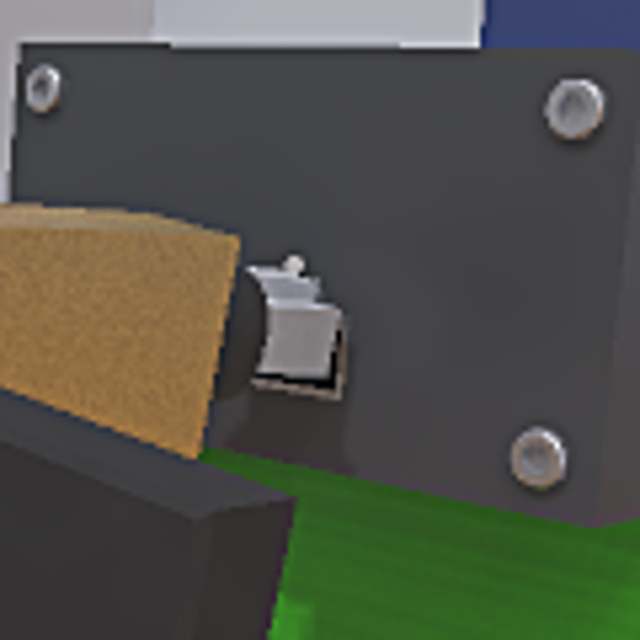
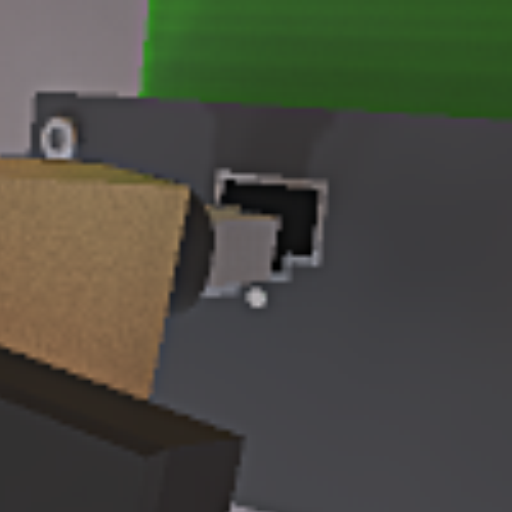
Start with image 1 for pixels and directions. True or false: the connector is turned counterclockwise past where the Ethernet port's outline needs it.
False

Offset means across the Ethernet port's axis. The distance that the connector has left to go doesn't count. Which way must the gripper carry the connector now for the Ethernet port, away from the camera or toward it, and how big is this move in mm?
Away from the camera, 2.5 mm.

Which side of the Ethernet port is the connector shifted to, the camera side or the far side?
The camera side, 2.5 mm.

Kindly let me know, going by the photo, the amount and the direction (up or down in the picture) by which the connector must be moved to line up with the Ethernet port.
Down, 2.0 mm
